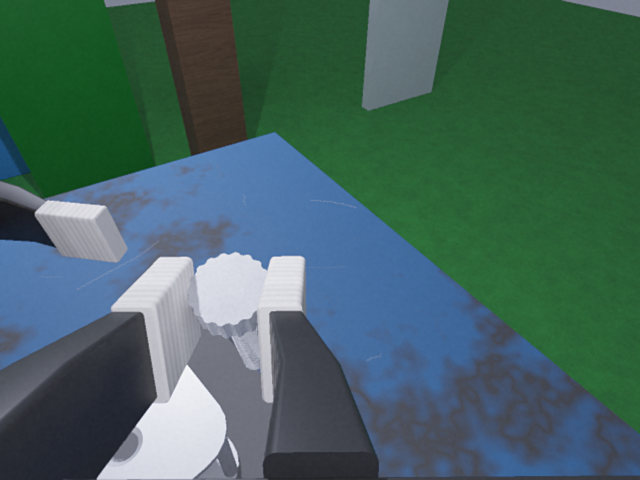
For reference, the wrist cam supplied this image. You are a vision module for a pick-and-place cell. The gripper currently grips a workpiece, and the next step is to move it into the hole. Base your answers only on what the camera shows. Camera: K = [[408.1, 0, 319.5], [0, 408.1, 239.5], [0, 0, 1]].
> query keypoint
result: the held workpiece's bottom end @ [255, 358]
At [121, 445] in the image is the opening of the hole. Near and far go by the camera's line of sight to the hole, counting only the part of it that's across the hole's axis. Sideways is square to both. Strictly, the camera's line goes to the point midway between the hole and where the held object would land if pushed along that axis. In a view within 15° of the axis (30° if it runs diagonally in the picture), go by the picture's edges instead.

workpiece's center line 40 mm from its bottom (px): [234, 303]
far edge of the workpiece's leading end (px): [250, 349]
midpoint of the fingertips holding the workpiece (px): [234, 298]
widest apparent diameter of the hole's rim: 37 px
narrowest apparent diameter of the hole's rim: 26 px
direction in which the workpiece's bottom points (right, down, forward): [0.00, 0.58, 0.82]
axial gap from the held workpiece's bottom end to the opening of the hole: 8 mm
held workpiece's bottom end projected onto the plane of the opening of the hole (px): [257, 371]
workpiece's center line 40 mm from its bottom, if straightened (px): [240, 275]
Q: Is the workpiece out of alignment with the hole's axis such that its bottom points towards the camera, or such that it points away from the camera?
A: away
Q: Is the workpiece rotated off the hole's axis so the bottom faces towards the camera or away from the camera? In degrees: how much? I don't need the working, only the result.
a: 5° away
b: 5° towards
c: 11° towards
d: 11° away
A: d
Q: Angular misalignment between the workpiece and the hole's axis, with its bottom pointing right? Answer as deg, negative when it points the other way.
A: +7
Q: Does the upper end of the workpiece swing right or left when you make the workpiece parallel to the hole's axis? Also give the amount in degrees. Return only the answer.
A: right, 7°
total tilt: 13°
